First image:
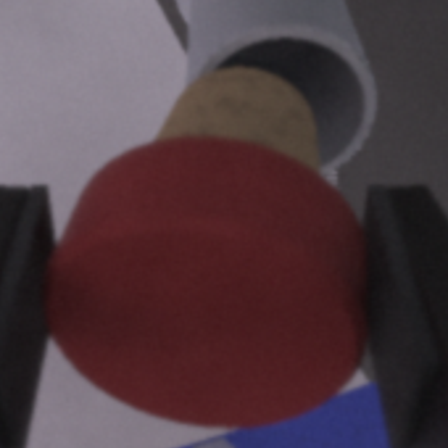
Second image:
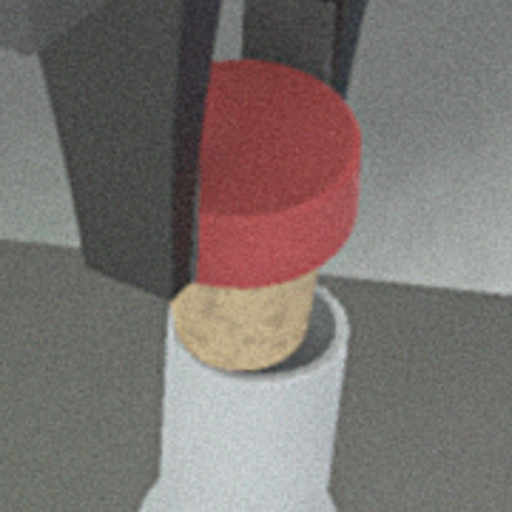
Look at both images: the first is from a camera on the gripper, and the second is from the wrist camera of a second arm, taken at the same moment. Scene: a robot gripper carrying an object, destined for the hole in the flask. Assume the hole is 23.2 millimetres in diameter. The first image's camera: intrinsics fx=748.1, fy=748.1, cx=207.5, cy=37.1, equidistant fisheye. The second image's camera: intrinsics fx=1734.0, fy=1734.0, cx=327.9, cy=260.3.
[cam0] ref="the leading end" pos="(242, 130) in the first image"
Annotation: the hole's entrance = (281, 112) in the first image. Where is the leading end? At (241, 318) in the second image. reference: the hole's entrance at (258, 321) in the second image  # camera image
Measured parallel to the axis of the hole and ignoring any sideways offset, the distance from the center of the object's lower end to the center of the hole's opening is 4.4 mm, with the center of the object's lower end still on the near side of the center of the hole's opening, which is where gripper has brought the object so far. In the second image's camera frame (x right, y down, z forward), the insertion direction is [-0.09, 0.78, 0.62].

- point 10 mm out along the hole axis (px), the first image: (288, 155)
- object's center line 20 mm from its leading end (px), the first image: (221, 232)
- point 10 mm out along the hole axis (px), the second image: (263, 269)
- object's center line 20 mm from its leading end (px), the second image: (240, 221)
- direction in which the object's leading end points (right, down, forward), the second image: [-0.03, 0.68, 0.73]
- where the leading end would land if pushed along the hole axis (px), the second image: (239, 341)
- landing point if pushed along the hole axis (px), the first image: (241, 112)

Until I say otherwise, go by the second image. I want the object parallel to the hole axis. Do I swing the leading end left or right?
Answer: left

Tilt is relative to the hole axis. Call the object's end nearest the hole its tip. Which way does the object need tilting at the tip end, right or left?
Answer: Left

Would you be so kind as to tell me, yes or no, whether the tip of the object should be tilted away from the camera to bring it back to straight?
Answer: No

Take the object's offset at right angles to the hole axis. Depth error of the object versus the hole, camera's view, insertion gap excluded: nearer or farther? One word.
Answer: nearer

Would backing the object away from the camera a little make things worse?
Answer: No
